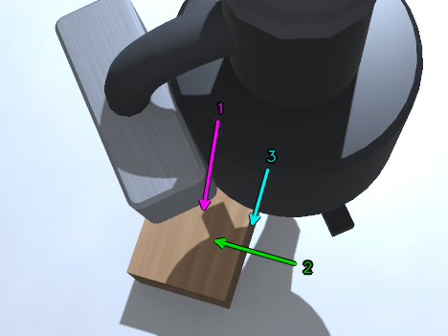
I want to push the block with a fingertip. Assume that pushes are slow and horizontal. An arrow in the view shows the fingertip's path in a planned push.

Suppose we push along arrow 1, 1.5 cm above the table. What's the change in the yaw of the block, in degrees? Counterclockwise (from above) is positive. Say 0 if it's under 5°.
0
